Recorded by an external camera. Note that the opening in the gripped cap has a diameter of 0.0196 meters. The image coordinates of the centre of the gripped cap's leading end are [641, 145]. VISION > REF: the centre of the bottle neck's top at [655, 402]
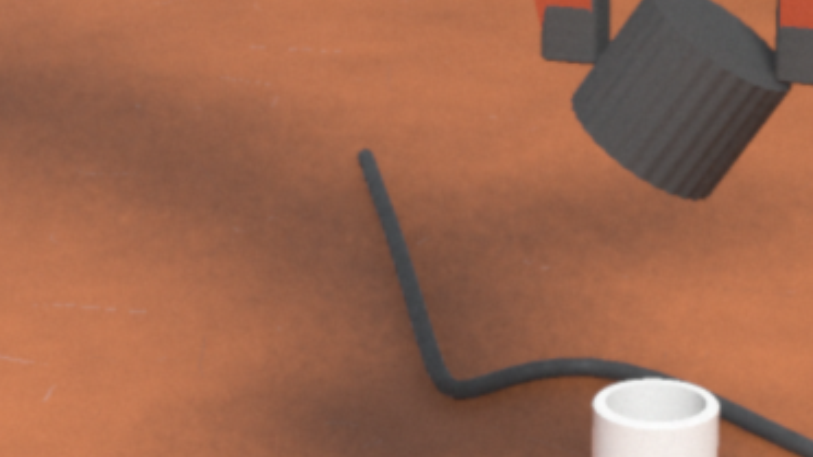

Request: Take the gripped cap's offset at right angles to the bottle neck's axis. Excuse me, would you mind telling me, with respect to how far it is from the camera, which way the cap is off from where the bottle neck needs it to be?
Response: Too far from the camera

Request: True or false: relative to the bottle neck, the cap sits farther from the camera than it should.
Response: True

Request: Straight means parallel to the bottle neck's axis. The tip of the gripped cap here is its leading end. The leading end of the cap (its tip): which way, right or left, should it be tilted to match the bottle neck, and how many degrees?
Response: Right, 33°

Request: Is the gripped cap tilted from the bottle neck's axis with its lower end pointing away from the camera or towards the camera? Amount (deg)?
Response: Away, 5°
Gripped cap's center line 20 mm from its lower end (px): [718, 41]
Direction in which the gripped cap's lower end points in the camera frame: [-0.53, 0.74, 0.42]
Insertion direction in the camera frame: [0.01, 0.93, 0.36]

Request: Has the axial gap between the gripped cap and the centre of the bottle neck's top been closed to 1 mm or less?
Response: No
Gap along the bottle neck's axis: 40.8 mm
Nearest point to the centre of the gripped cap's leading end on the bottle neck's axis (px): [662, 148]
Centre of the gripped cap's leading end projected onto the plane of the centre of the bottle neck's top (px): [635, 397]
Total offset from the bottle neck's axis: 3.5 mm
